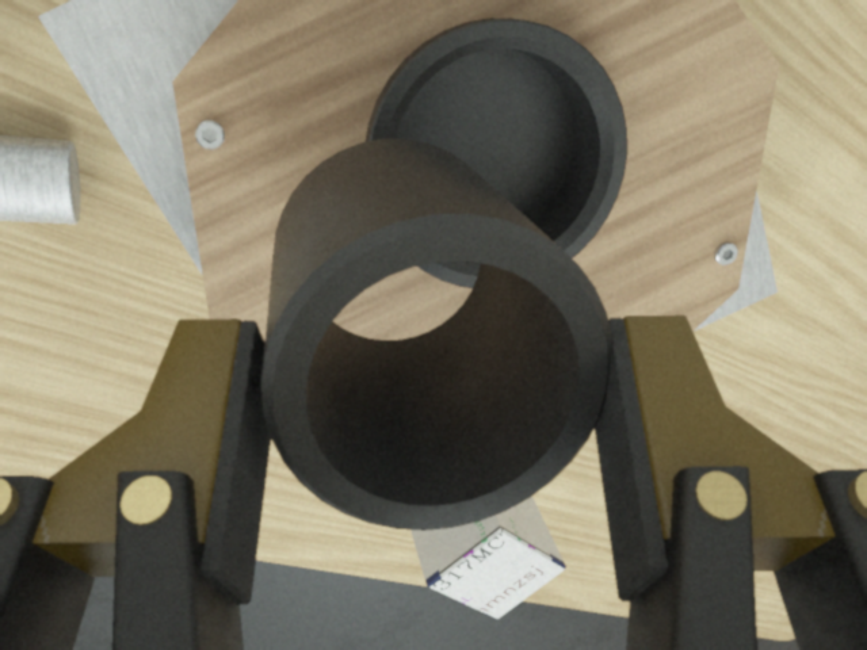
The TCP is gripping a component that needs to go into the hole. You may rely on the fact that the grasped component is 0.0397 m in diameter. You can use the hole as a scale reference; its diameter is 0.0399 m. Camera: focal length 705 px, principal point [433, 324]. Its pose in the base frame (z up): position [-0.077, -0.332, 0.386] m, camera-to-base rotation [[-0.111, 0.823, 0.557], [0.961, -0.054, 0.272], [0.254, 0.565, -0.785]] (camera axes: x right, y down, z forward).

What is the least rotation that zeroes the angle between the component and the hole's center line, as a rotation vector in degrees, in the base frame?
[0, 0, 0]
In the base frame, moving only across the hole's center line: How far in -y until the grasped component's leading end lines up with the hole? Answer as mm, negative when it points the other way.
-21
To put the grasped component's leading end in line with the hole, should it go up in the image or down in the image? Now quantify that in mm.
up, 12 mm
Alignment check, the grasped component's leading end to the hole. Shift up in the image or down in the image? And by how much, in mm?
up, 12 mm
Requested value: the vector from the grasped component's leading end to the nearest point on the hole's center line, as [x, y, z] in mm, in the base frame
[-13.6, 21.2, -0.5]
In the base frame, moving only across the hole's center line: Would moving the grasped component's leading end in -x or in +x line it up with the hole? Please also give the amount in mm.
-x, 14 mm
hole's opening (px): [501, 165]
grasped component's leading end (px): [393, 258]
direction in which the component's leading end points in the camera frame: [-0.18, -0.40, 0.90]
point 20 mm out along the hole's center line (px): [534, 190]
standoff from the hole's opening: 14 mm
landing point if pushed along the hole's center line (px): [384, 234]
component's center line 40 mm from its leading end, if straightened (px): [436, 367]
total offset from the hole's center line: 25 mm
